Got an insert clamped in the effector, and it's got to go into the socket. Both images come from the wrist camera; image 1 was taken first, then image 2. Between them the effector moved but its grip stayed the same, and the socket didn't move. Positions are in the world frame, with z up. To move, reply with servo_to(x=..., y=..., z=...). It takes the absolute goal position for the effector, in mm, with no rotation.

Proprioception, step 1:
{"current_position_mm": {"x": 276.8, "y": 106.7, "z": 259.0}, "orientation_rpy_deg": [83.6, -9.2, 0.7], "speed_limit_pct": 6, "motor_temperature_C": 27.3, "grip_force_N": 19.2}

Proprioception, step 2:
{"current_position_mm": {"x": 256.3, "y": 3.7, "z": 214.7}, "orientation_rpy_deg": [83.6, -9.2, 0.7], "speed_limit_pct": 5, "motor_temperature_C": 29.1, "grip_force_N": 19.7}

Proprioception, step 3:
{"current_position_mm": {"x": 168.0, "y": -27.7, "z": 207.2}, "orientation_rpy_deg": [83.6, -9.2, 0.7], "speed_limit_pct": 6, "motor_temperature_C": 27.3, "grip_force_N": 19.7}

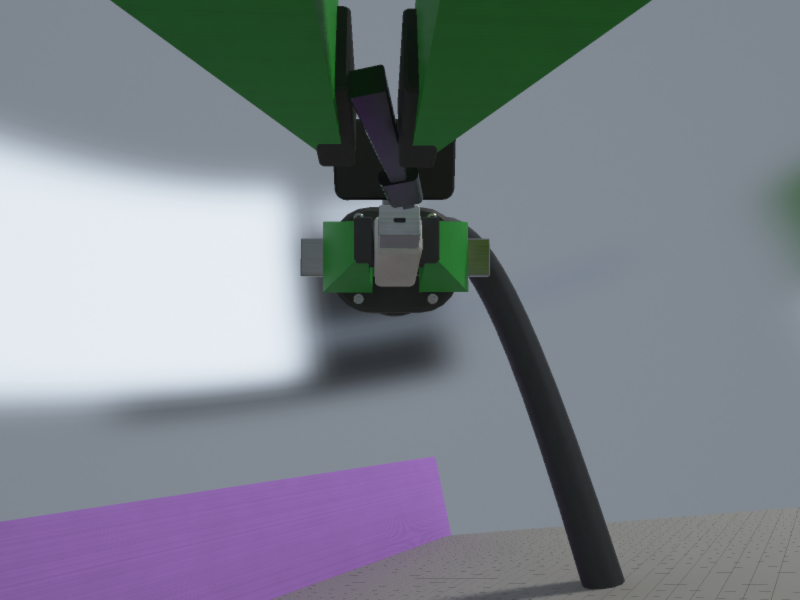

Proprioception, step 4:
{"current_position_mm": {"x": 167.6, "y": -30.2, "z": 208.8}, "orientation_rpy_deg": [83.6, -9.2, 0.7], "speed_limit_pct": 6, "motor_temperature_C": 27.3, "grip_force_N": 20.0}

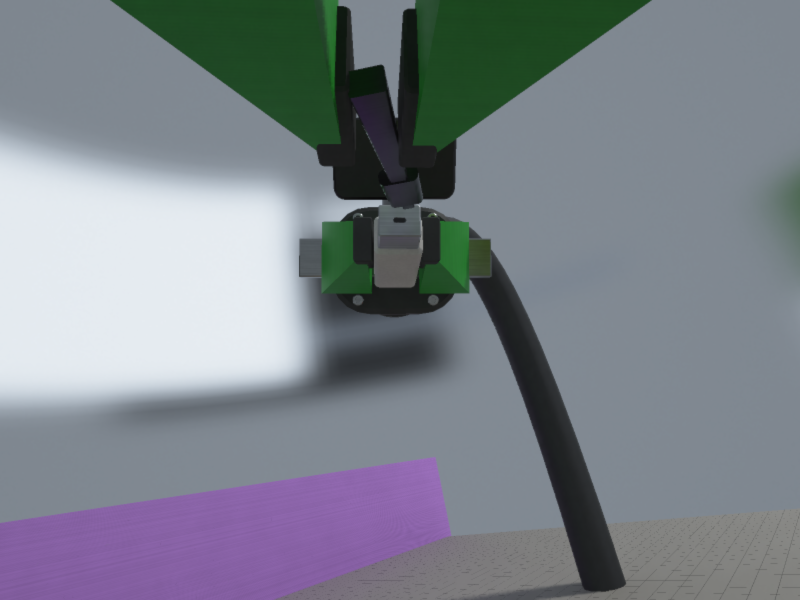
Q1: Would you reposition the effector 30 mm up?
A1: servo_to(x=167.6, y=-30.2, z=238.8)
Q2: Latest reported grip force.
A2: 20.0 N
